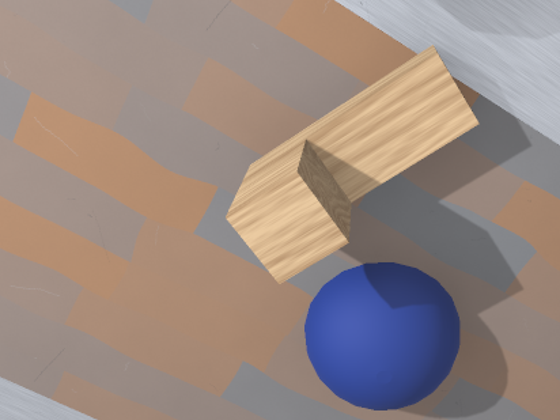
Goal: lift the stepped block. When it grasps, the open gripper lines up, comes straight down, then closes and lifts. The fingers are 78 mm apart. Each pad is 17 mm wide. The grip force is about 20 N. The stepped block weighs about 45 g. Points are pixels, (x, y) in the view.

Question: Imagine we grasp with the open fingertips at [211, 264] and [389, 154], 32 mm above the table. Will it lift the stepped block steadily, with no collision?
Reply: Yes.
